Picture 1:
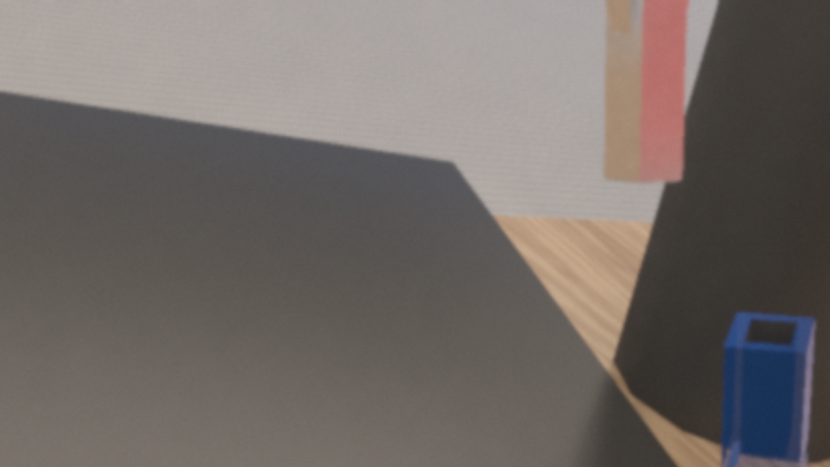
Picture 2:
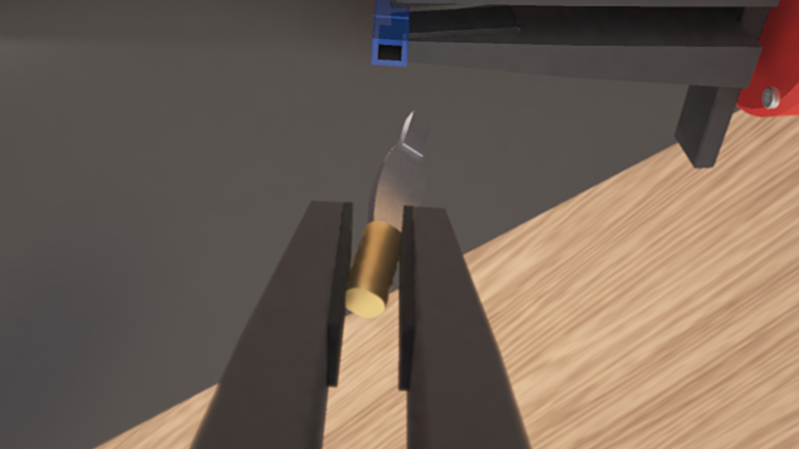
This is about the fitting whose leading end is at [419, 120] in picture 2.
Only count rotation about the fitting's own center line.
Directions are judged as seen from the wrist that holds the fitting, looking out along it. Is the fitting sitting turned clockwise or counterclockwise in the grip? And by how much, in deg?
28° clockwise
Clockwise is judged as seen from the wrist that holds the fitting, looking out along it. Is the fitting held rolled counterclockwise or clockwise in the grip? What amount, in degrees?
28° clockwise
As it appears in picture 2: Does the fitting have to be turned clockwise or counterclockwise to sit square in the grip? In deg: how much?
28° counterclockwise
